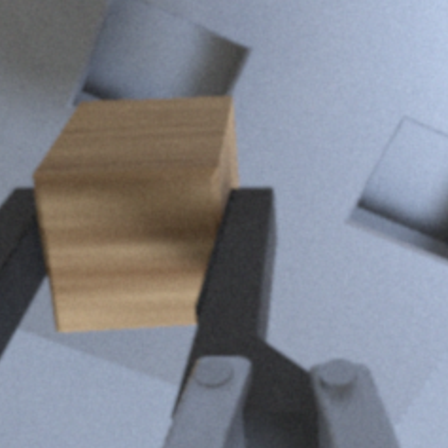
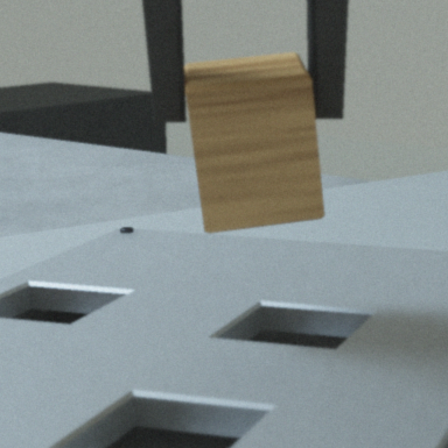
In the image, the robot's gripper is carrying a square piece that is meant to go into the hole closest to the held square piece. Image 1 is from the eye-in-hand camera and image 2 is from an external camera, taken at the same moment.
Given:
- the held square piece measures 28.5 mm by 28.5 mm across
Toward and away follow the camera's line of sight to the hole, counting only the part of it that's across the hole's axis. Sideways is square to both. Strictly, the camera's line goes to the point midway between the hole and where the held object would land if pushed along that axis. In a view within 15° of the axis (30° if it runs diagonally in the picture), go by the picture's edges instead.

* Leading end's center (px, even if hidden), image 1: (165, 165)
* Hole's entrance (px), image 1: (157, 78)
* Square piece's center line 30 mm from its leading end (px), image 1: (139, 238)
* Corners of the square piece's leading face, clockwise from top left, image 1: (88, 104), (228, 99), (237, 222), (104, 228)
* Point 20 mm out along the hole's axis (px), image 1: (134, 121)
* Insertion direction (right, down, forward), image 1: [0.00, -0.45, 0.89]
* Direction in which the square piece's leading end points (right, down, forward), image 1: [-0.09, -0.34, 0.94]
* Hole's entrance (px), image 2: (295, 323)
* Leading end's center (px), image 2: (261, 208)
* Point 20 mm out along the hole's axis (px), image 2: (294, 245)
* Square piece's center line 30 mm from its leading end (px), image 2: (247, 91)
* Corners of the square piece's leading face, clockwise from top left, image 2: (205, 198), (308, 185), (320, 219), (209, 233)
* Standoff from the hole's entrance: 28.6 mm
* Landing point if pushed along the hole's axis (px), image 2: (263, 319)
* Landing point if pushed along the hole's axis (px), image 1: (194, 100)

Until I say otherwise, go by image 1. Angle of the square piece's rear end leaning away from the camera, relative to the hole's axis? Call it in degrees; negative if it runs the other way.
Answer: -9

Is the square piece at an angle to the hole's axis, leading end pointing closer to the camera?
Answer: No

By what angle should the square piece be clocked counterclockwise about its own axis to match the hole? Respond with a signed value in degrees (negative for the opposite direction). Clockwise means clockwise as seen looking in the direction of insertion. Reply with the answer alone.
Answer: -26

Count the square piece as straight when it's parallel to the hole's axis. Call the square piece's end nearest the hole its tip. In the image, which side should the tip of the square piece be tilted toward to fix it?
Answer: Right

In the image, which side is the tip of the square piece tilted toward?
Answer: Left

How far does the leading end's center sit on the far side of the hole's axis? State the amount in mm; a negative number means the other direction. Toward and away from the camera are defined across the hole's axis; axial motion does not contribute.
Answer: 0.9
